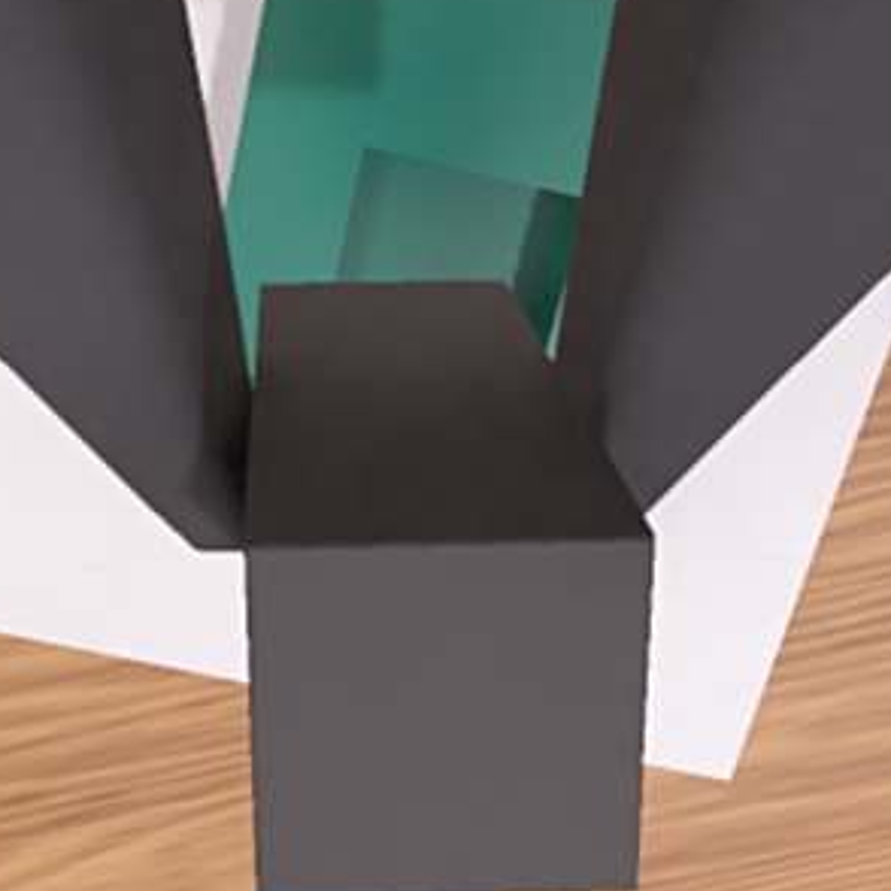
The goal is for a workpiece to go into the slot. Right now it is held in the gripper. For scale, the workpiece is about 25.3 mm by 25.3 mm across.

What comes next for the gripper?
Tilt the workpiece's tail end 4 degrees left and 4 degrees farther from the camera, pivoting on its leading end. Twist it 13 degrees clockwise, as seen from its tail end. Move the workpiece 9 mm right and 5 mm farther from the camera. Then guide it straight in.
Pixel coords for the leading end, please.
[382, 398]
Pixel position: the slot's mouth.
[449, 283]
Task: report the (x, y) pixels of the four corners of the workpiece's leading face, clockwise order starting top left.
[259, 282], [503, 279], [498, 508], [267, 513]
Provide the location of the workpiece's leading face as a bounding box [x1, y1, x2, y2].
[259, 279, 503, 513]
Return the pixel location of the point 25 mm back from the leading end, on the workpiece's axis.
[397, 471]
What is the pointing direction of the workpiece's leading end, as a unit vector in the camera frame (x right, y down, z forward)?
[-0.06, -0.36, 0.93]
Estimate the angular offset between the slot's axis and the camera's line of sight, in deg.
16
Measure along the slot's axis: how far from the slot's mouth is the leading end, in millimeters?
62 mm
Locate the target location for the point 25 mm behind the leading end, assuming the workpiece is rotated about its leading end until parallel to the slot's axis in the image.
[380, 488]
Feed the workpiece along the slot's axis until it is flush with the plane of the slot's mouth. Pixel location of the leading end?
[387, 250]
